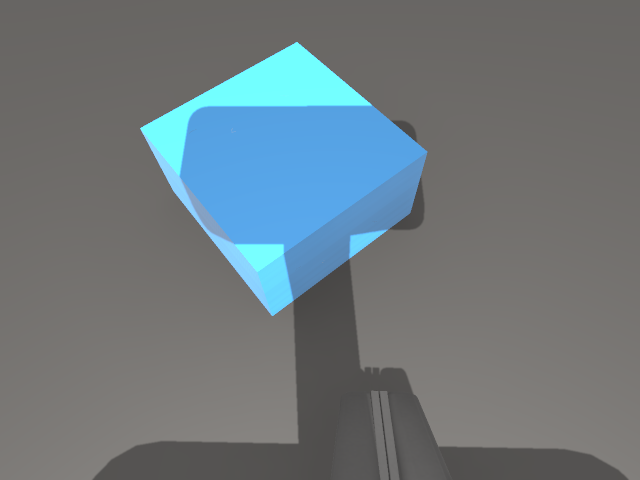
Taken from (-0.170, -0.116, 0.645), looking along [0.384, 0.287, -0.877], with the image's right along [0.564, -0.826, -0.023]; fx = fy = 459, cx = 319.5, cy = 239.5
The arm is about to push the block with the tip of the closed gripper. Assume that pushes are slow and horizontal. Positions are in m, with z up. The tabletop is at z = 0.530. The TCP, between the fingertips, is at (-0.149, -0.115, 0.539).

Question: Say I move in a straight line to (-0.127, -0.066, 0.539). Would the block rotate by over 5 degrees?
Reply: Yes
